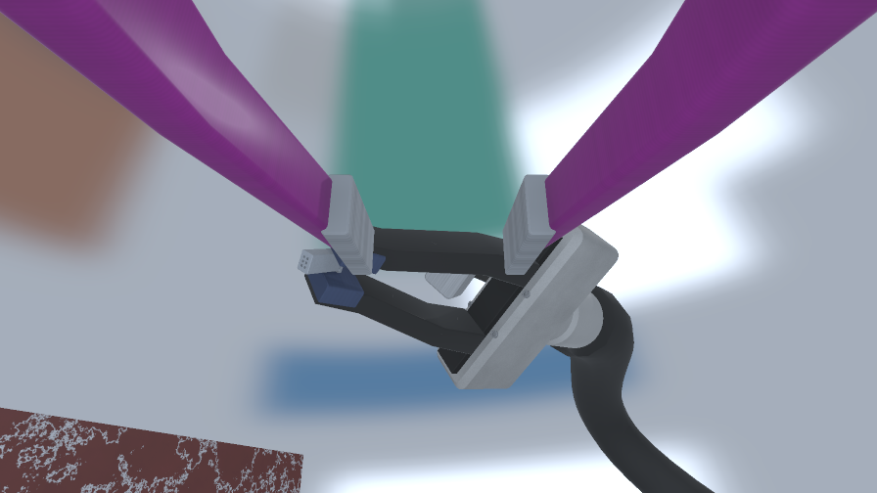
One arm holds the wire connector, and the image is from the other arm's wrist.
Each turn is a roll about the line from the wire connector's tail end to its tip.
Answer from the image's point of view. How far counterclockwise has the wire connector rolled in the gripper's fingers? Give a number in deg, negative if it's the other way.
14
